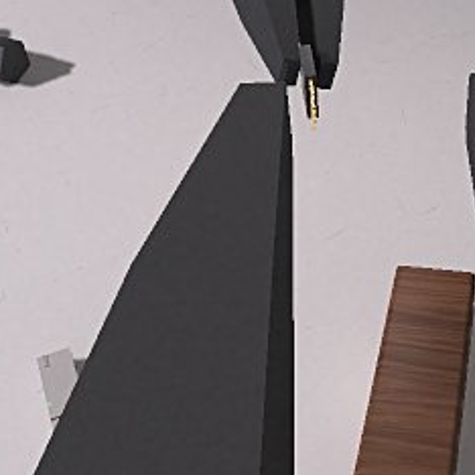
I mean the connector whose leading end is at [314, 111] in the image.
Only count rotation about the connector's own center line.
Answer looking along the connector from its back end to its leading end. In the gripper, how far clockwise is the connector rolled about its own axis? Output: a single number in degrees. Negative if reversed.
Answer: 15

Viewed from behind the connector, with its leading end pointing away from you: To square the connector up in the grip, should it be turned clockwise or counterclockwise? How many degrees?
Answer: counterclockwise, 15°

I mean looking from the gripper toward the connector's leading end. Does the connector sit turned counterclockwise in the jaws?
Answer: no
